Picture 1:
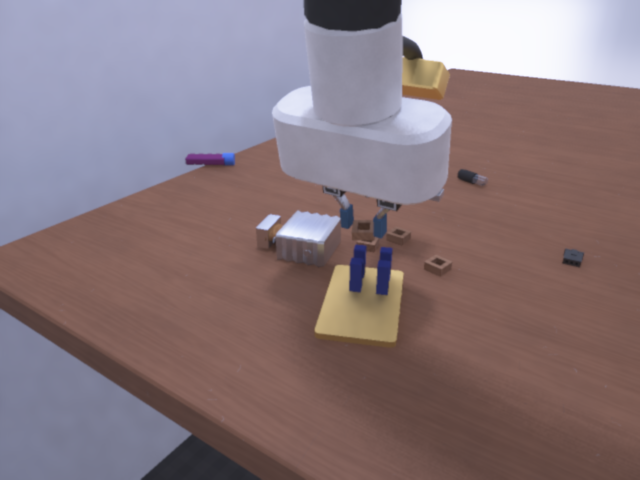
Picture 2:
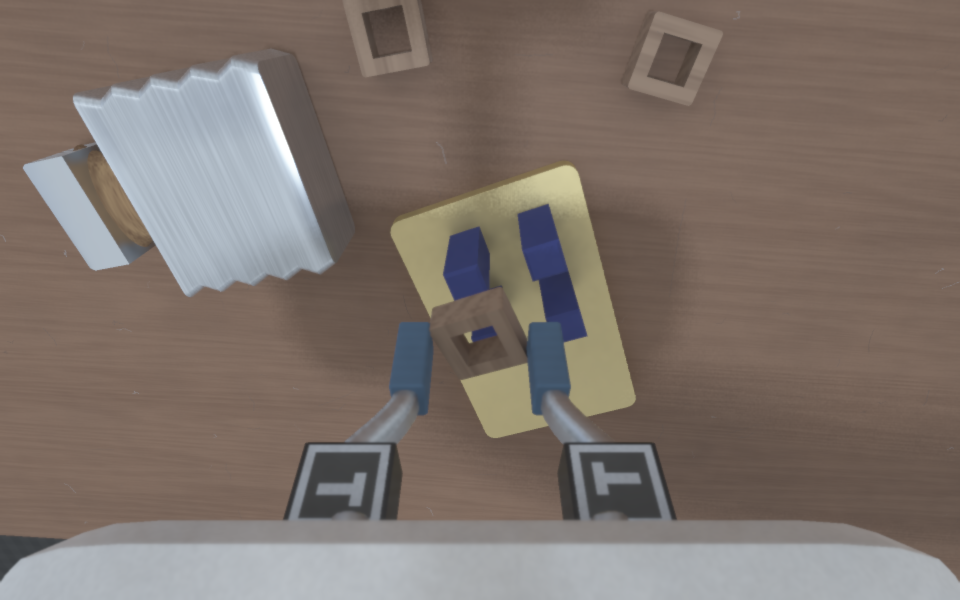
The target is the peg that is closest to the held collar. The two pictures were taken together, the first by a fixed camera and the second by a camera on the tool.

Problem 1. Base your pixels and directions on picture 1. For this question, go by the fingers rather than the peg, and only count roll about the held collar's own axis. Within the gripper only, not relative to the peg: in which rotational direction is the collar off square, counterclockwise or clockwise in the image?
Counterclockwise

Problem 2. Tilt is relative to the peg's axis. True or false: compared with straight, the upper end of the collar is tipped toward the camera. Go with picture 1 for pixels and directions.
True

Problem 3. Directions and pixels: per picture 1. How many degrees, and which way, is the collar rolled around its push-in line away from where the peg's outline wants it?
3° counterclockwise.

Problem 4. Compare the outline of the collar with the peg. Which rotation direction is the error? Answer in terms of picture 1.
Counterclockwise

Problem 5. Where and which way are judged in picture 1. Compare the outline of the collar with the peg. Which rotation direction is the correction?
Clockwise

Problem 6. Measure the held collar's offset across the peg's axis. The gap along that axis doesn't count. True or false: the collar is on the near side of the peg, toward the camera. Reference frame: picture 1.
True

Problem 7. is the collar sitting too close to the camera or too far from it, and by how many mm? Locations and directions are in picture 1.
too close to the camera, 3.9 mm

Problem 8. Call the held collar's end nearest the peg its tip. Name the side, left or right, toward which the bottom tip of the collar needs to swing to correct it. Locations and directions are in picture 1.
left

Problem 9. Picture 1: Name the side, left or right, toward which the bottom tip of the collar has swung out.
right

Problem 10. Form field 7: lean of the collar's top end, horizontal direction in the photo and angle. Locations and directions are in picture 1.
Left, 4°

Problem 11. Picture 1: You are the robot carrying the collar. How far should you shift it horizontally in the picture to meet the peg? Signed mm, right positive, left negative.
-2.8 mm
